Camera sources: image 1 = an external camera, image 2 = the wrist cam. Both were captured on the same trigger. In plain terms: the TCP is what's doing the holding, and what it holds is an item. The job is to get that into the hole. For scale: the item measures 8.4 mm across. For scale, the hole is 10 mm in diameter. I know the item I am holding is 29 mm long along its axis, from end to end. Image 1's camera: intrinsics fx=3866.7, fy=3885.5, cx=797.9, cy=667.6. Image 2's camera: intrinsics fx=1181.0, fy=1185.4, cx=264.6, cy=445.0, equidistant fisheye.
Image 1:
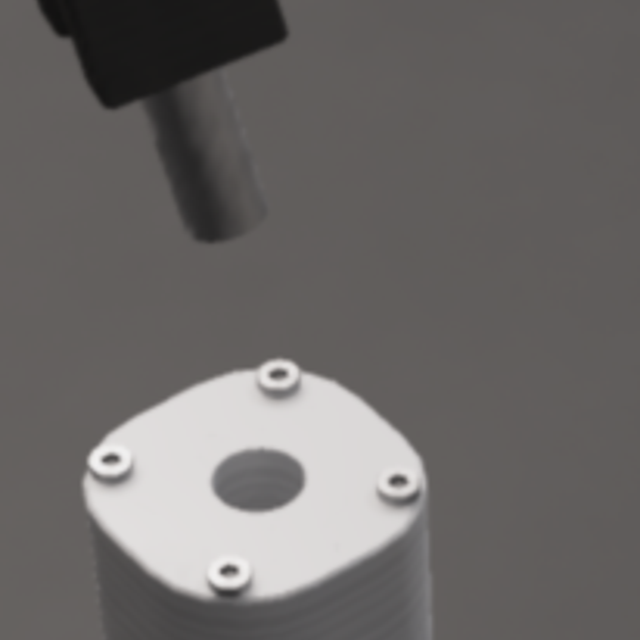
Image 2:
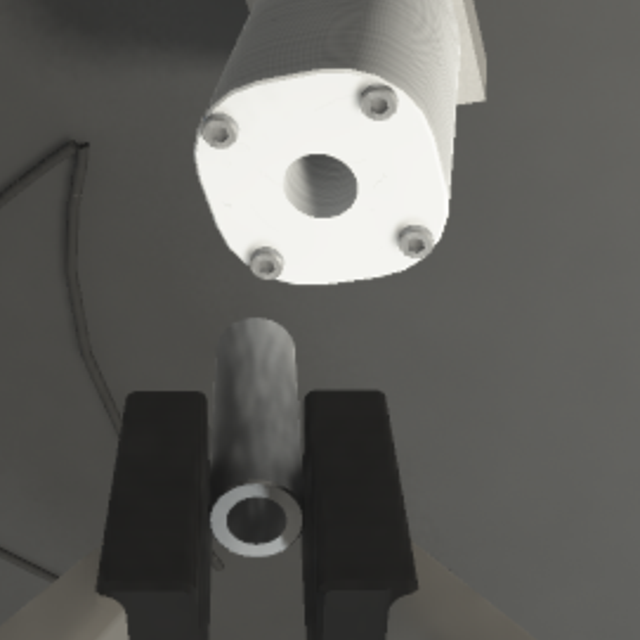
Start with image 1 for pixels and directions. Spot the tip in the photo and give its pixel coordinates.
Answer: [226, 217]

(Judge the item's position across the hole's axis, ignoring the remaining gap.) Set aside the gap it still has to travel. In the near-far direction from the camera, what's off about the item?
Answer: It's too near the camera.

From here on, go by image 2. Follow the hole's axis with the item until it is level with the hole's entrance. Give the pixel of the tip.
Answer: [304, 173]

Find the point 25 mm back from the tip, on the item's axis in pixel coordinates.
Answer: [256, 494]

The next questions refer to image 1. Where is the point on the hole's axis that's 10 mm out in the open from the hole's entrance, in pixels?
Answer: [252, 408]

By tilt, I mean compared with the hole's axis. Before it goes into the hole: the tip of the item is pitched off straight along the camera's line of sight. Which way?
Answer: Toward the lens

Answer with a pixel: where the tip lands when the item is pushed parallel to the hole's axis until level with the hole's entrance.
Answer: [249, 497]

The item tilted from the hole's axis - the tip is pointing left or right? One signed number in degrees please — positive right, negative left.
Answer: 12

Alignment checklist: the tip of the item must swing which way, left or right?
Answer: left

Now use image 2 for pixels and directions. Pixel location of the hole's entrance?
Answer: [320, 186]

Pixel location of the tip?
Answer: [255, 352]

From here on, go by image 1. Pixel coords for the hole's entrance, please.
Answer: [258, 479]

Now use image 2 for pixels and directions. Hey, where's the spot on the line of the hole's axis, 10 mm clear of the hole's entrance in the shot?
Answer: [309, 228]

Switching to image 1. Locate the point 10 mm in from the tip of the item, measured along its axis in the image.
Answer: [196, 130]

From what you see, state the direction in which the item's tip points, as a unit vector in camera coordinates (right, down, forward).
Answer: [0.18, 0.74, 0.64]

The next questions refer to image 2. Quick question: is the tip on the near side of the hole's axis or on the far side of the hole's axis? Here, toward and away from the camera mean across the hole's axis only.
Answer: near side

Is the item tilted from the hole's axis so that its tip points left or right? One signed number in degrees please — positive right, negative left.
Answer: -8
